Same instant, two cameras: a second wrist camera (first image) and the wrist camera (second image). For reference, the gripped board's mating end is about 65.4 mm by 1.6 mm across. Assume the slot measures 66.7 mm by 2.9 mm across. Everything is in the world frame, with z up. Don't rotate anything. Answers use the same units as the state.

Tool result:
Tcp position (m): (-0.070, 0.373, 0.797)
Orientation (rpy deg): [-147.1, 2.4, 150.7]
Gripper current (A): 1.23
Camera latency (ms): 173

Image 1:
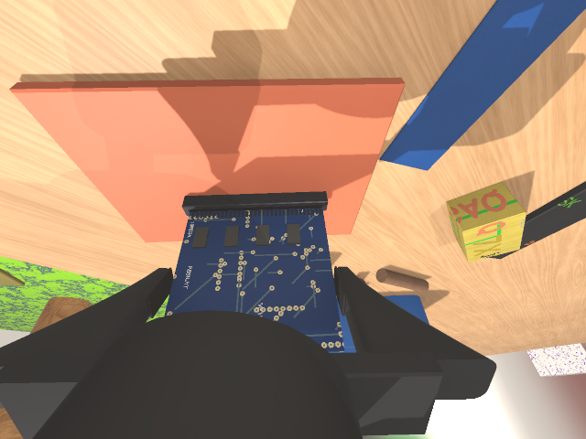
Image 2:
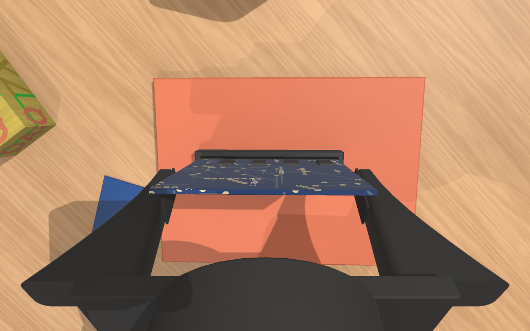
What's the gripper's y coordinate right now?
0.373
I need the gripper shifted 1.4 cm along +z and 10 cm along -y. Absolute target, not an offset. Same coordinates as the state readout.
(-0.070, 0.273, 0.811)
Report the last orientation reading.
[-147.1, 2.4, 150.7]
